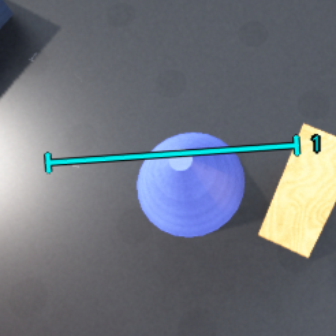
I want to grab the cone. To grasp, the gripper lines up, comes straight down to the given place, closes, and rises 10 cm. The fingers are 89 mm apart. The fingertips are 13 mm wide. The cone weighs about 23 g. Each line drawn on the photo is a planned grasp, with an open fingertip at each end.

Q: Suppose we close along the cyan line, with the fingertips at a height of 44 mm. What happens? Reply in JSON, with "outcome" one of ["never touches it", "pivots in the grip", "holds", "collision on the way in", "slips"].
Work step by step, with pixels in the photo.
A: Open fingertips: [48, 162] and [296, 145]
Way in: clear.
Between the pads: nothing. They close 11 mm short of it.
Answer: {"outcome": "never touches it"}
